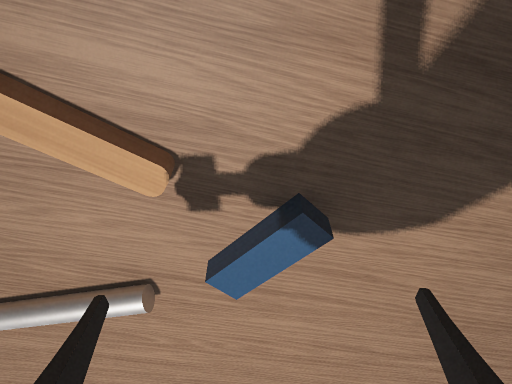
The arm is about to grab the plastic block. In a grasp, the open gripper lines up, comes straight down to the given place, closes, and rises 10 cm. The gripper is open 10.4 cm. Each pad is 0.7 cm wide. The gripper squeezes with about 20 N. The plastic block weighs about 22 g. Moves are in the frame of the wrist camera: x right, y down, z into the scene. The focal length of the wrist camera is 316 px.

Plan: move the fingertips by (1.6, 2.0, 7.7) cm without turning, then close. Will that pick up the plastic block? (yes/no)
no

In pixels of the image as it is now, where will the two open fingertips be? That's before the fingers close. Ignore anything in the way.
(197, 288) and (376, 284)

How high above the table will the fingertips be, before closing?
1.0 cm

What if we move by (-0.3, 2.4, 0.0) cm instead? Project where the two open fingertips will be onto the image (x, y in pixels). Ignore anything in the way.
(97, 372) and (407, 366)

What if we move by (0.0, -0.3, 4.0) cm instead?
(147, 264) and (372, 258)

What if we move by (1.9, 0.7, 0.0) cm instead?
(163, 321) and (473, 315)

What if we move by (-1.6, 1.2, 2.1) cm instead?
(91, 311) and (350, 305)
